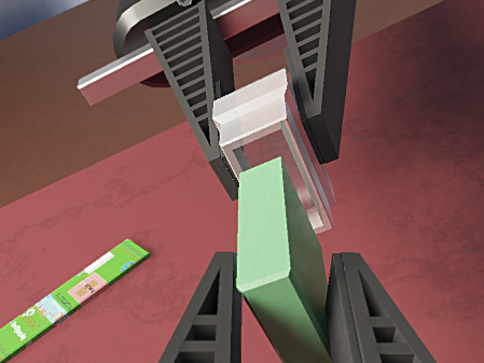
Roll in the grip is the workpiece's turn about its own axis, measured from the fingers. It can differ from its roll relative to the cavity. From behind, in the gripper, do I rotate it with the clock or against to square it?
with
